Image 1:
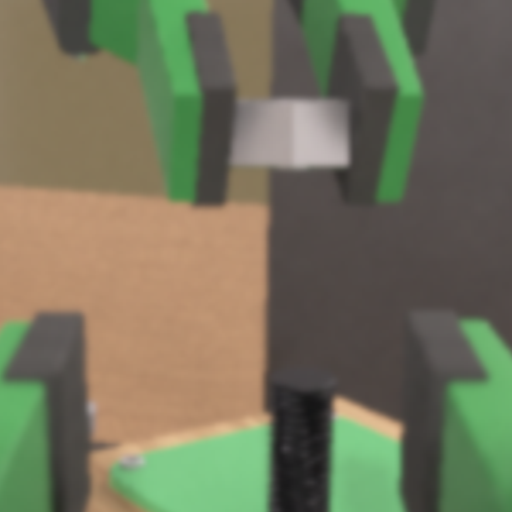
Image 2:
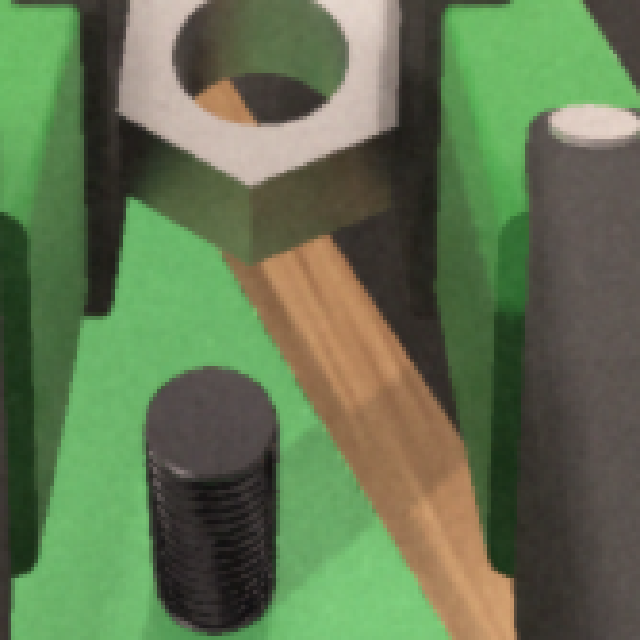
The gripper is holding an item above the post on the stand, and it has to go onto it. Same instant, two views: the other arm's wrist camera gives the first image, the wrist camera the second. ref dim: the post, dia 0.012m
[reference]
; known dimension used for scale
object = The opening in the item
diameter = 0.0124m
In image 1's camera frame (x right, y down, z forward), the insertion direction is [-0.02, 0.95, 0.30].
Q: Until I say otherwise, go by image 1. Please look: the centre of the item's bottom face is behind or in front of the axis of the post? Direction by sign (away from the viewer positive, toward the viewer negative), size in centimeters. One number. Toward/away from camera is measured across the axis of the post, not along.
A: -0.1
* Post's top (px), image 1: [303, 377]
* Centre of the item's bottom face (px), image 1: [284, 163]
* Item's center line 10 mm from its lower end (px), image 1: [285, 101]
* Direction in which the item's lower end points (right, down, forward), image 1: [-0.01, 0.98, 0.21]
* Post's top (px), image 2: [211, 420]
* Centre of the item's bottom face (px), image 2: [261, 139]
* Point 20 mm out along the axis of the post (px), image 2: [207, 277]
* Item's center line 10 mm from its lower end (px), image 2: [261, 56]
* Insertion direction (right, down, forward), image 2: [0.00, 0.72, 0.70]
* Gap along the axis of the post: 3.7 cm
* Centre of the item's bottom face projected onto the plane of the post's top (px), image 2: [260, 423]
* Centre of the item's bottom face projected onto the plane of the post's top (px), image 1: [278, 377]
